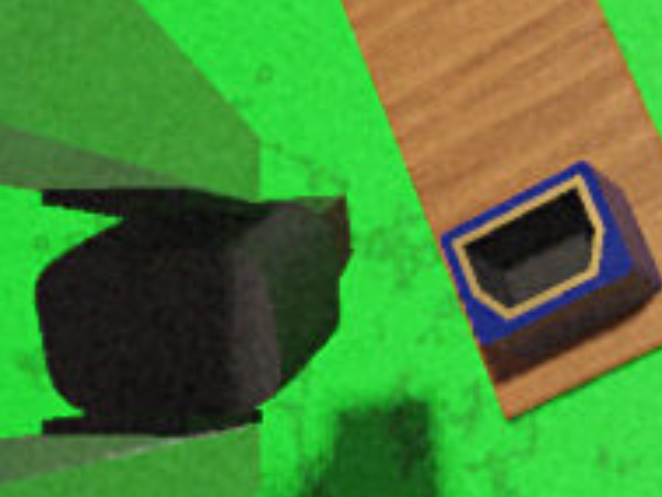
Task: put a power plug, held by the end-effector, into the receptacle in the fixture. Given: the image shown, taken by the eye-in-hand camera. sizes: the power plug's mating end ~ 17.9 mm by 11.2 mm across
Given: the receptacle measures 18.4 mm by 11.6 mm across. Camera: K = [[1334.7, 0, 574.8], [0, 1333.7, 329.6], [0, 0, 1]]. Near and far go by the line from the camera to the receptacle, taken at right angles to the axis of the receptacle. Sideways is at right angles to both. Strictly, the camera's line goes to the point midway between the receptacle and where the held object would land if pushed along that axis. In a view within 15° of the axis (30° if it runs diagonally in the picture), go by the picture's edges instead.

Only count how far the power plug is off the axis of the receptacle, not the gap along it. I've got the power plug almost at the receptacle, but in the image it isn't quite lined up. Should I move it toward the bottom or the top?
top
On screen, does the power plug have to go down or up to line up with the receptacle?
Up
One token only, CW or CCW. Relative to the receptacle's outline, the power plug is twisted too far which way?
CW
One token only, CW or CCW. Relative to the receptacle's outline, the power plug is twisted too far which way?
CW
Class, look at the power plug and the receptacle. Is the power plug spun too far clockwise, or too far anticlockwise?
clockwise
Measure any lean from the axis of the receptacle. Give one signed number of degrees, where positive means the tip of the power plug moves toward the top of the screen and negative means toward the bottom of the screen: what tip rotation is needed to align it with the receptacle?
-18
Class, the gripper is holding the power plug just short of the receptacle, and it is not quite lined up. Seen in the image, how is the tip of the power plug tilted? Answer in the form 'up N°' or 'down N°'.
up 18°
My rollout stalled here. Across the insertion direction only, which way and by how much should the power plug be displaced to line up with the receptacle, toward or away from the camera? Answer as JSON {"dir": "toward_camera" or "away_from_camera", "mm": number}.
{"dir": "toward_camera", "mm": 11.8}
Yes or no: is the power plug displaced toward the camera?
No
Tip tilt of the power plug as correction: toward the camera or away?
As correction, the tip should be tilted 22° toward the camera.
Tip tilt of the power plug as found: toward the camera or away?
As found, the tip is tilted 22° away from the camera.
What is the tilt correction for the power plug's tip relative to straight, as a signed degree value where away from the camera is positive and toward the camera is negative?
-22°
